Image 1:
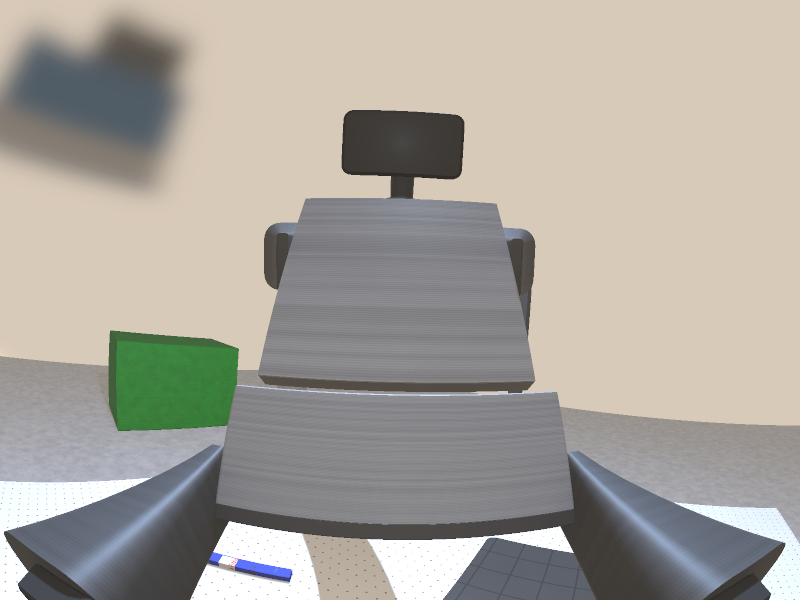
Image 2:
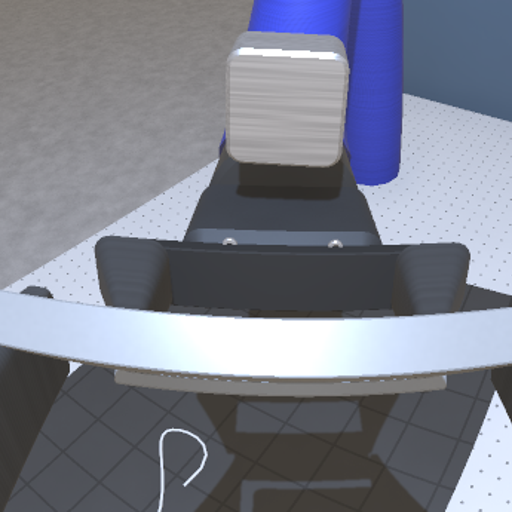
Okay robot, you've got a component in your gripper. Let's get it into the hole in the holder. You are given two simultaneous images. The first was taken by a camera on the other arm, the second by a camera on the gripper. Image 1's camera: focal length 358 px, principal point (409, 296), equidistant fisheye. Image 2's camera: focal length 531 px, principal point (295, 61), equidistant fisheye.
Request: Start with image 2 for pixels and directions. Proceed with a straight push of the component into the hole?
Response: Yes. It's lined up and straight, so guide it straight in.
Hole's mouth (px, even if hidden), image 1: (396, 403)
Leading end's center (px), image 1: (396, 387)
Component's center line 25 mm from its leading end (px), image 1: (398, 299)
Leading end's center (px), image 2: (280, 368)
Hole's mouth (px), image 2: (280, 367)
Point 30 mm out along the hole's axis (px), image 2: (281, 362)
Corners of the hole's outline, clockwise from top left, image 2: (130, 343), (431, 348), (433, 376), (128, 371)
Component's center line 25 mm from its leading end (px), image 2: (280, 364)
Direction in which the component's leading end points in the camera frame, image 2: [-0.03, 0.57, 0.82]
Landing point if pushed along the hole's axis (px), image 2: (280, 369)
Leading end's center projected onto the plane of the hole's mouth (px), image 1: (396, 404)
